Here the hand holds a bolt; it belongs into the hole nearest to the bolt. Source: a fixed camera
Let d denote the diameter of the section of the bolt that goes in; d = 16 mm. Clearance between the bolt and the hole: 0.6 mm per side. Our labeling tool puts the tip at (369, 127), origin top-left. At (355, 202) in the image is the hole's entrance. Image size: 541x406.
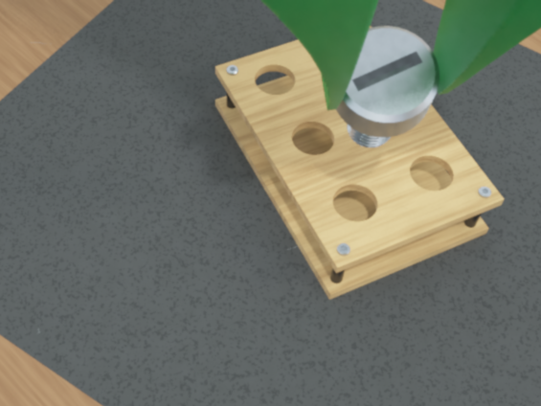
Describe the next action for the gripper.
Tilt the bolt's upper end 18.3 degrees further from the camera, pivoting on its tip. Move the bolt 1 mm to the right and 2 mm nearer to the camera. Then slide it straight in.
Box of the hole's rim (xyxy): [332, 184, 377, 221]
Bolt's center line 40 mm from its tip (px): (386, 75)
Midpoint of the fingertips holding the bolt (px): (383, 86)
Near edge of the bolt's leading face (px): (364, 146)
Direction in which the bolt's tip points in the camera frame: [0.02, 0.25, 0.97]
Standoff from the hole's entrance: 42 mm
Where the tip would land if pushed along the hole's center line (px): (352, 197)
